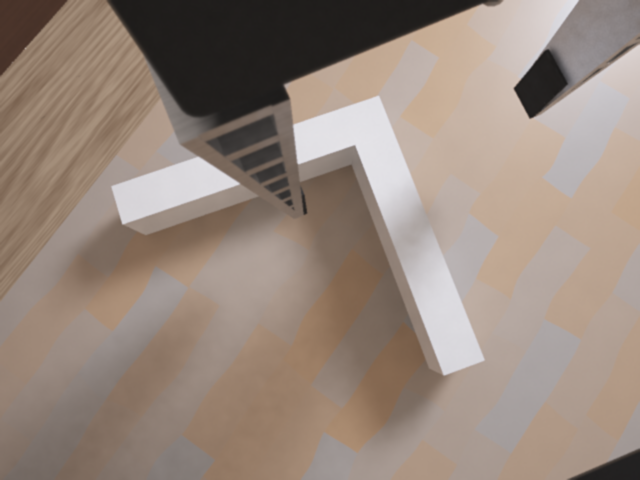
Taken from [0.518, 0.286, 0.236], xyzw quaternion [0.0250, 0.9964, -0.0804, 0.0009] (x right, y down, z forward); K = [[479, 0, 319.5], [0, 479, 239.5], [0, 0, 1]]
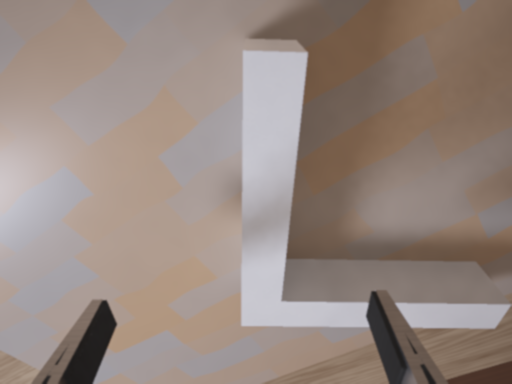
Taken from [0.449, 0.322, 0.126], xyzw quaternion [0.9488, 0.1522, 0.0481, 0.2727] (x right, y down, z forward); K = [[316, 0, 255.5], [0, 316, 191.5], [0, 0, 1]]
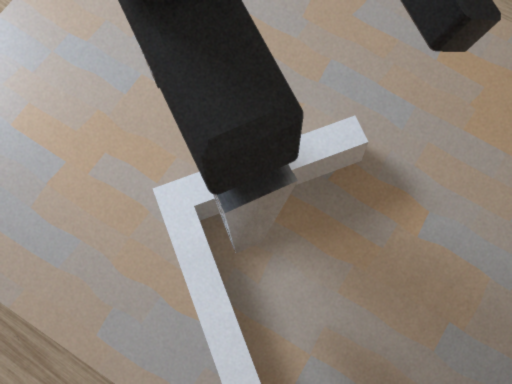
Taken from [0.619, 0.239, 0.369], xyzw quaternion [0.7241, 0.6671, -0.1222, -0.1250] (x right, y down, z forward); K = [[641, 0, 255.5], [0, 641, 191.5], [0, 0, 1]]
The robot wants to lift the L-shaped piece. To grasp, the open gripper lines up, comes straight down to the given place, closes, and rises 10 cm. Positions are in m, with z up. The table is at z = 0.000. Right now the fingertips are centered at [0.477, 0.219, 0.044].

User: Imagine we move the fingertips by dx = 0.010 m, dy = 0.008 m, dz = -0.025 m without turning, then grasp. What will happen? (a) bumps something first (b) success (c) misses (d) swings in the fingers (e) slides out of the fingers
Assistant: b
